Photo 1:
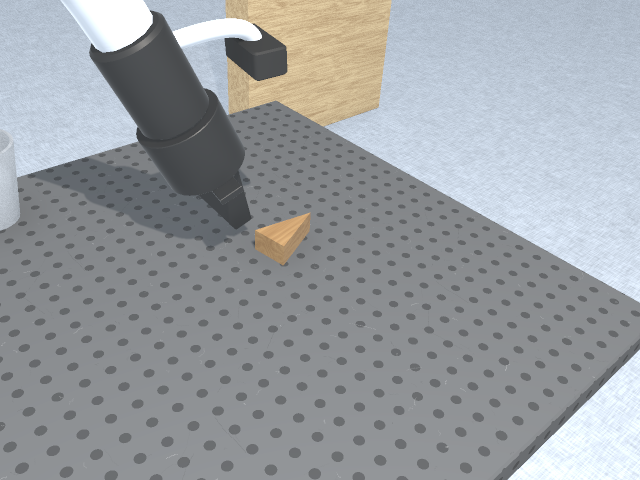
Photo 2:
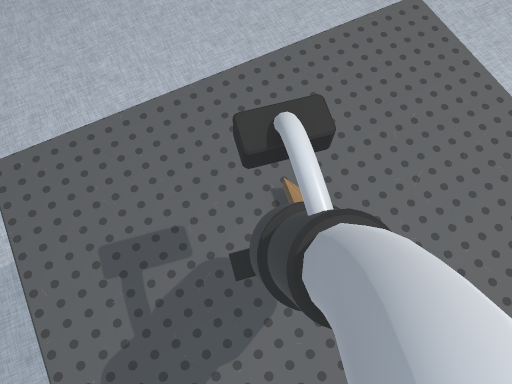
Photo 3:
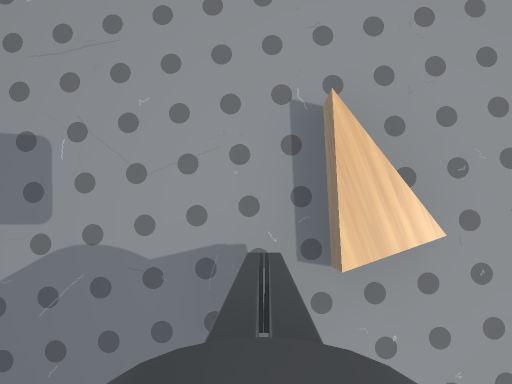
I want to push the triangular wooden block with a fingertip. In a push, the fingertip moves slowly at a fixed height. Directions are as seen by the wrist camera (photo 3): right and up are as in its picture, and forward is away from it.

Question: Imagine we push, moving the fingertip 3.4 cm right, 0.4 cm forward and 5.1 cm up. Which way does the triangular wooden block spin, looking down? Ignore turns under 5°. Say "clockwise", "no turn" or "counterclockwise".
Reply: clockwise

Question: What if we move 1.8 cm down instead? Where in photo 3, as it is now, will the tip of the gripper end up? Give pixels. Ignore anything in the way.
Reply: (264, 329)

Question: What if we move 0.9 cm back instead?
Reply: (264, 280)

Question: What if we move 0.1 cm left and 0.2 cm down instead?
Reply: (259, 280)
